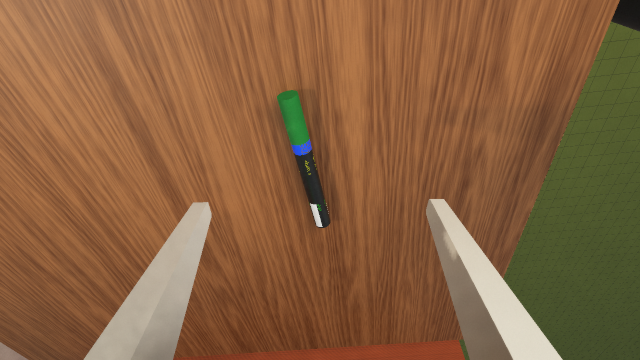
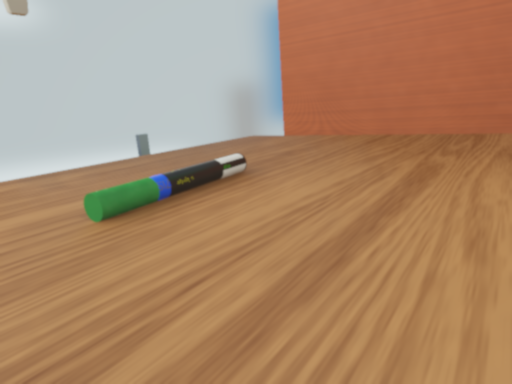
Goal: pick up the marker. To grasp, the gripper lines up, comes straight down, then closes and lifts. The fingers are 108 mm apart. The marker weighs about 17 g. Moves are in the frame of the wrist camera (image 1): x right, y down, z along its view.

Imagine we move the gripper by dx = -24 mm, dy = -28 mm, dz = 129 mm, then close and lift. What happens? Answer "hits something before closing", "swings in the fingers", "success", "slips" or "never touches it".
success

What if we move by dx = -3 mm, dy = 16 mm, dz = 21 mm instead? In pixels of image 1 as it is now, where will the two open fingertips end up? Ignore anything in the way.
(216, 232) and (408, 229)

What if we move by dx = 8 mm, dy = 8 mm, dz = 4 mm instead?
(229, 223) and (441, 220)
